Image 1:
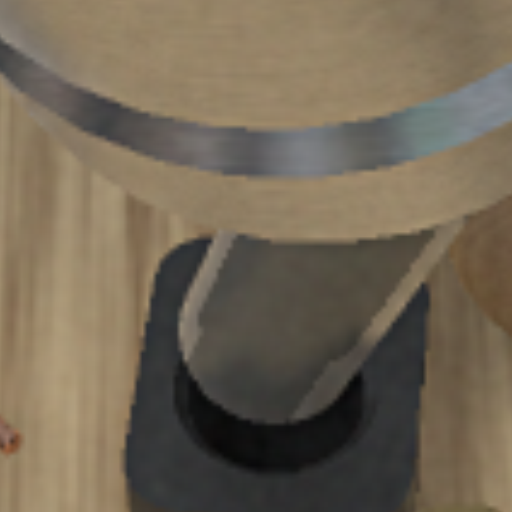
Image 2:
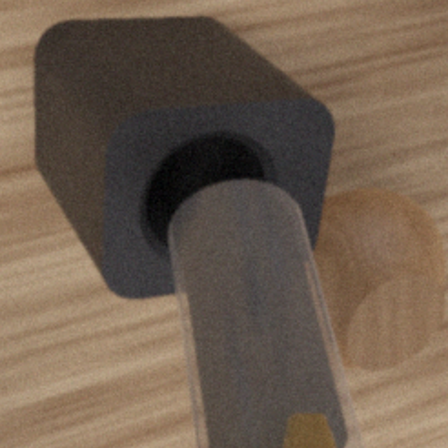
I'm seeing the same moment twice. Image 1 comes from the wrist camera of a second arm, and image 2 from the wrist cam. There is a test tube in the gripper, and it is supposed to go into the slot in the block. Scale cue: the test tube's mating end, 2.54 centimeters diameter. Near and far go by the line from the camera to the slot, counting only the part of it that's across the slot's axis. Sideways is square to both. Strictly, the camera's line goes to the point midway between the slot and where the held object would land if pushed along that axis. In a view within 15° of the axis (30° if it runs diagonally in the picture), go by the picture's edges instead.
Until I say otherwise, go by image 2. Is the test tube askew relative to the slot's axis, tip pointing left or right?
right
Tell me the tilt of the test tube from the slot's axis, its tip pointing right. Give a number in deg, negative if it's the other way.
20
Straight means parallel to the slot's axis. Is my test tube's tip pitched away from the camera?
No.
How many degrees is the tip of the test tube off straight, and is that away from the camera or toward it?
2°, toward the camera
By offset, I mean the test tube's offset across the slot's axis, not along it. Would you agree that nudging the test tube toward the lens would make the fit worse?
Yes
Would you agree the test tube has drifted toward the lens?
Yes
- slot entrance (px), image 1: (276,387)
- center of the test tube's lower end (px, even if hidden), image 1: (267,338)
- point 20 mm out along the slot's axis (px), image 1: (273,304)
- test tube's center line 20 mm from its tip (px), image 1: (297,287)
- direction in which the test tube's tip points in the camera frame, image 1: [-0.23, 0.24, 0.94]
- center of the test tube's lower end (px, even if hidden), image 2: (235,227)
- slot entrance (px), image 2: (210,201)
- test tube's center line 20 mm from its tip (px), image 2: (251,306)
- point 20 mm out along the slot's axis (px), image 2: (253,251)
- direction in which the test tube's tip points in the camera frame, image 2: [-0.16, -0.74, 0.66]
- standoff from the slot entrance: 12.5 mm
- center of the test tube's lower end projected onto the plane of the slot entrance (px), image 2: (209,197)
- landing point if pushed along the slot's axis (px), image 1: (269,389)
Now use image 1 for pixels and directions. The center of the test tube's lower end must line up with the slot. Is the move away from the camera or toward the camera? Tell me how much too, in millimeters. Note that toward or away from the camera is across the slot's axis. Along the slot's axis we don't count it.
0.3 mm away
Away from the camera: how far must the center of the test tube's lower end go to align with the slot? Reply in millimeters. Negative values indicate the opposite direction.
0.3
